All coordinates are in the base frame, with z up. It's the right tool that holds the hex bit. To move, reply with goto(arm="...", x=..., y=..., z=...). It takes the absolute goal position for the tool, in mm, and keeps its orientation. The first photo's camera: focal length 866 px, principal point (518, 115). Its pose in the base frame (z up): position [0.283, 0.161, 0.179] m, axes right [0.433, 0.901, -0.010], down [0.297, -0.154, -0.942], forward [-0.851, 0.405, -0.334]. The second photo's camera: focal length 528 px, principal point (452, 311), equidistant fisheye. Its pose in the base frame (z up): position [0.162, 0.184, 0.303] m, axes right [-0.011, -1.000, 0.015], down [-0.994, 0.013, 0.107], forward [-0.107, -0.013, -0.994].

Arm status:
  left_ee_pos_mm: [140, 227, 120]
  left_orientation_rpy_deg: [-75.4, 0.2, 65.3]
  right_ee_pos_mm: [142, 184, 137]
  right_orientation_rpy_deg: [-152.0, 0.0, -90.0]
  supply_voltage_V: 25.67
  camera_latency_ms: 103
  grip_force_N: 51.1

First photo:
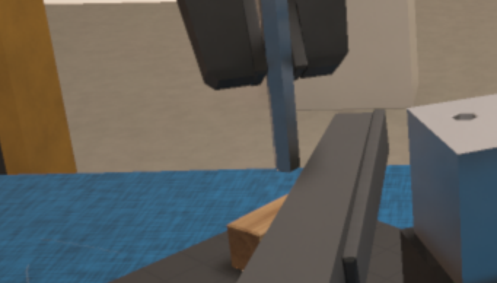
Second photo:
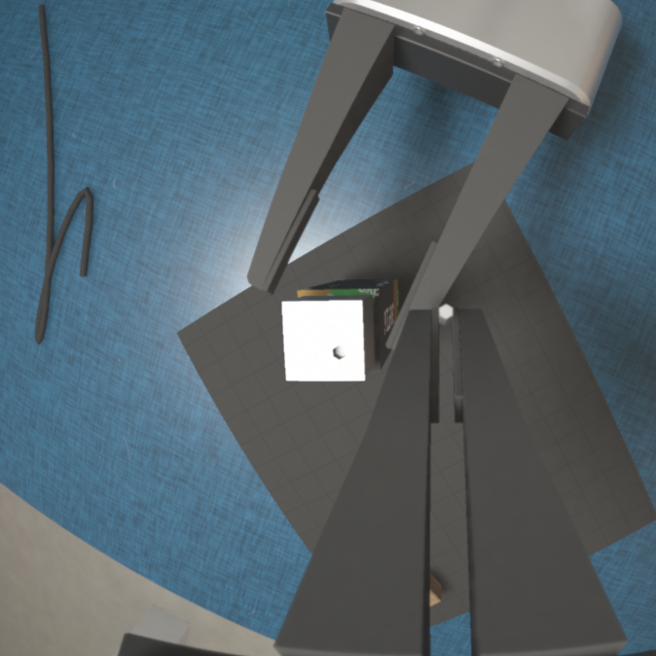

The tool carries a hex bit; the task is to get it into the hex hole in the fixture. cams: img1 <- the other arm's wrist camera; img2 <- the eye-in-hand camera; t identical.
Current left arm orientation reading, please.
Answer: [-75.4, 0.2, 65.3]
